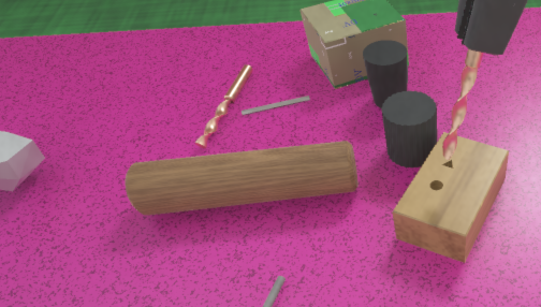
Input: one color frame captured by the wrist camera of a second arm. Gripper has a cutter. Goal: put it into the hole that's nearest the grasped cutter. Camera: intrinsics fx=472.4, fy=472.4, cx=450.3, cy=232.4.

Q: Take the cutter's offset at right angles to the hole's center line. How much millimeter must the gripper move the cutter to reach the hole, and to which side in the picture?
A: 5 mm to the left
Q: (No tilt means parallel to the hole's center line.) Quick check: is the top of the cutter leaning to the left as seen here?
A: No.
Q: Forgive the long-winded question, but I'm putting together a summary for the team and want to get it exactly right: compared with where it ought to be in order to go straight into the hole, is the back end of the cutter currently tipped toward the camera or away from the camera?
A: Away
